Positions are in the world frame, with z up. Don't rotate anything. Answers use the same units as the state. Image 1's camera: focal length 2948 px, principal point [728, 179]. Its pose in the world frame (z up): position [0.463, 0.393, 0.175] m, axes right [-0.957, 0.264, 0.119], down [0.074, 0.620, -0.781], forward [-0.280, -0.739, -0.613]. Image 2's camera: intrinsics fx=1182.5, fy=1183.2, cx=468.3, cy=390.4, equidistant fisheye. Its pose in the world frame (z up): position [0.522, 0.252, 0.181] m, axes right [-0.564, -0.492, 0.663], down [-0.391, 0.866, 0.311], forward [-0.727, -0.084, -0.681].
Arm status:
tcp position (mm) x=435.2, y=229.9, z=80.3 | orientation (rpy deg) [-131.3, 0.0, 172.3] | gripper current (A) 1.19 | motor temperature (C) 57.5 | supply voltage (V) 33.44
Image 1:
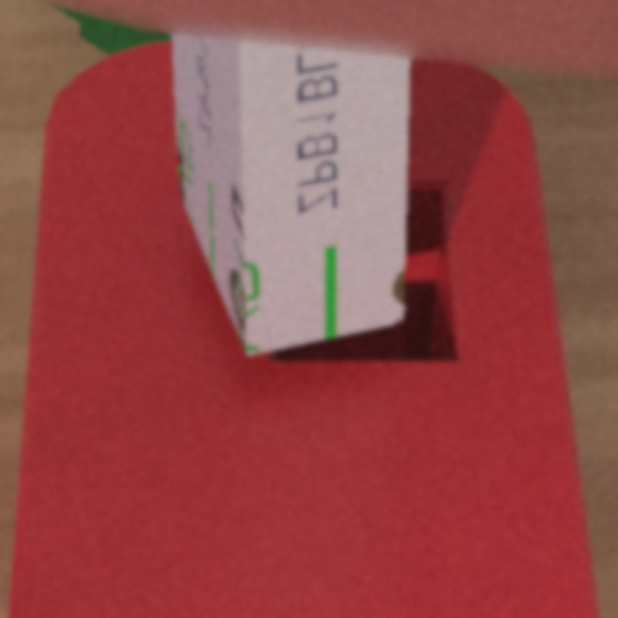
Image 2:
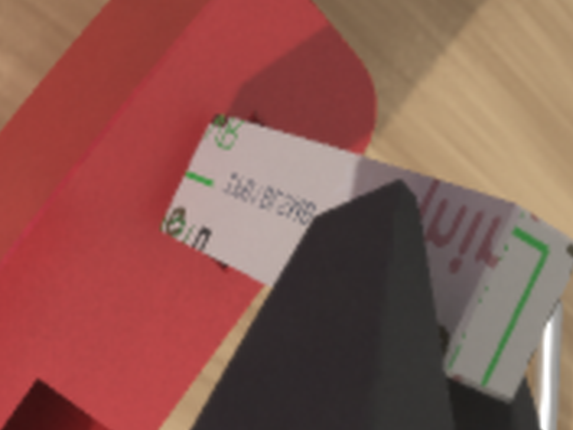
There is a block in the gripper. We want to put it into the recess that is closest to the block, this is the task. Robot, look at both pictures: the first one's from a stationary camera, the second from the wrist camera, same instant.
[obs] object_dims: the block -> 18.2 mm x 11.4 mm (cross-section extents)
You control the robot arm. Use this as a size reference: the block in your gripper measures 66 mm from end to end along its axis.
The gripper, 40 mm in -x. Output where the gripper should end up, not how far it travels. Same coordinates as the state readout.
x=395.2, y=229.9, z=80.3
